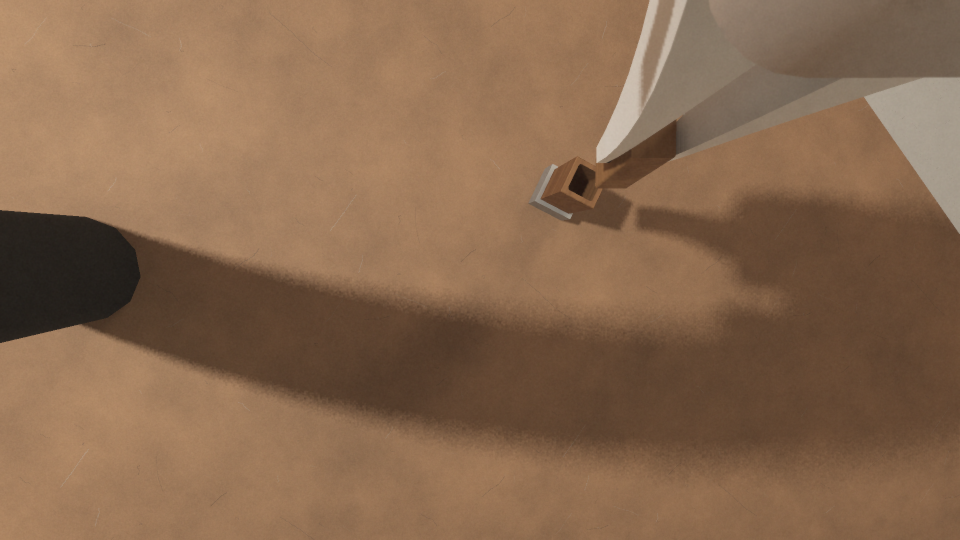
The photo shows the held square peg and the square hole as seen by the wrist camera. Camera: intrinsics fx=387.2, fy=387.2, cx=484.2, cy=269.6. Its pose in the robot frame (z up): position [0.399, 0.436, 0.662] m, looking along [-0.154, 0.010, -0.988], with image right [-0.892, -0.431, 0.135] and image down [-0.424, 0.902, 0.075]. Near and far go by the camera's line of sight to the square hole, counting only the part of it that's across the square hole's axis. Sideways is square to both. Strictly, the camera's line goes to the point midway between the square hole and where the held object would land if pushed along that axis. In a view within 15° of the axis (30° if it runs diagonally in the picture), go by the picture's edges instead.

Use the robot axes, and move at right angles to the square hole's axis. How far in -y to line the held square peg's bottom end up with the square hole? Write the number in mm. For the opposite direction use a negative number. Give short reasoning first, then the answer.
Move down in the image ≈ 0.2 mm, along [-0.73, 0.69, 0.00]
Move away from the camera ≈ 0.1 mm, along [-0.69, -0.73, 0.00]
y: 0.2 × 0.69 + 0.1 × -0.73 = 0.1 mm
Answer: -0.1
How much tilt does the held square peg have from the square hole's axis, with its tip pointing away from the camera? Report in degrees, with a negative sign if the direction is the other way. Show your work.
Tip at (611, 172)
30 mm back along its center line: (633, 153)
If it were straight, that would be at (646, 159)
The difference has a component of 9.5 px towards the camera
At about 2.4 px/mm, that's 9.5 / 2.4 = 4.0 mm
Its back end leans asin(4.0 / 30) = 8° that way, so its tip points away from the camera
Answer: +8
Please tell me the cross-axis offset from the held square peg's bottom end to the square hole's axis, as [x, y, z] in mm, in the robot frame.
[-0.2, 0.0, 0.0]
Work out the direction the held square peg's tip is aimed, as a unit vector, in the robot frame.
[-0.19, -0.01, -0.98]
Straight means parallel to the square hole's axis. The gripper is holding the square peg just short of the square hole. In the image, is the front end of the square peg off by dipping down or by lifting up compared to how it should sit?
down
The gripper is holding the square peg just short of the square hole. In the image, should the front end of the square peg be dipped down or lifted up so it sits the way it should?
up
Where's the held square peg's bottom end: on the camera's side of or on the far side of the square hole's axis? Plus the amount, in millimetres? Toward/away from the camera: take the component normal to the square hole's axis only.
Camera's side, 0.1 mm
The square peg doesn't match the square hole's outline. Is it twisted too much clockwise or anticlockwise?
anticlockwise
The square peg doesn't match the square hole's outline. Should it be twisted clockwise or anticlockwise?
clockwise
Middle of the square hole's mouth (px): (585, 182)
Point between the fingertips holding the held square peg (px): (628, 156)
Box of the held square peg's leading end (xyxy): [595, 156, 627, 188]
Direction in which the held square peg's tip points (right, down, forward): [0.04, 0.00, 1.00]
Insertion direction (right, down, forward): [-0.14, -0.08, 0.99]
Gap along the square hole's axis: 31.4 mm
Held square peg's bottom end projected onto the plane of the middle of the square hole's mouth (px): (585, 182)
